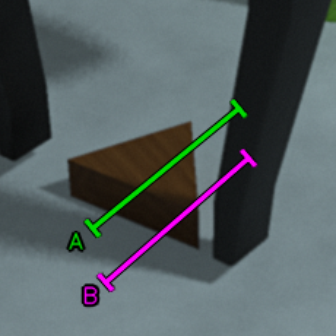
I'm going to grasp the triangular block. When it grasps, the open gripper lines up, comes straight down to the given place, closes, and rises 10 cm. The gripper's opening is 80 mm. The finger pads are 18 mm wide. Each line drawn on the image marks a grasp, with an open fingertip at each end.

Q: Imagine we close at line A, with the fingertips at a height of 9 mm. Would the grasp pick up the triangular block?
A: Yes
